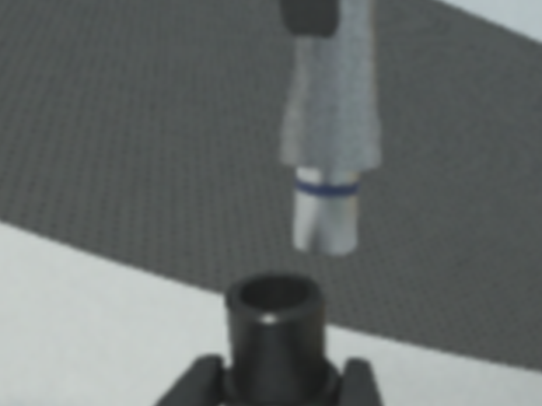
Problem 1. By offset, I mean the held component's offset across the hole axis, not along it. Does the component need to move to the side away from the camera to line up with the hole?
No

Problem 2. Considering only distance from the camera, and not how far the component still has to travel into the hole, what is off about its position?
It is too far from the camera

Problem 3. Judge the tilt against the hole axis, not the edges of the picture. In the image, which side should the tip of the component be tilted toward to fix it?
Right

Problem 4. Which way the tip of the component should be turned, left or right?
It should be turned to the right.

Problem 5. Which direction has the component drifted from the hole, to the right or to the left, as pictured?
It has drifted to the right.

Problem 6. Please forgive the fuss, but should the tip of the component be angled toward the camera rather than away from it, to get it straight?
No

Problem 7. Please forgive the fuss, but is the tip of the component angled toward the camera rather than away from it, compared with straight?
Yes

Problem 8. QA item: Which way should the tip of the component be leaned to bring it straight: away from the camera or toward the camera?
The tip should be leaned 8° away from the camera.
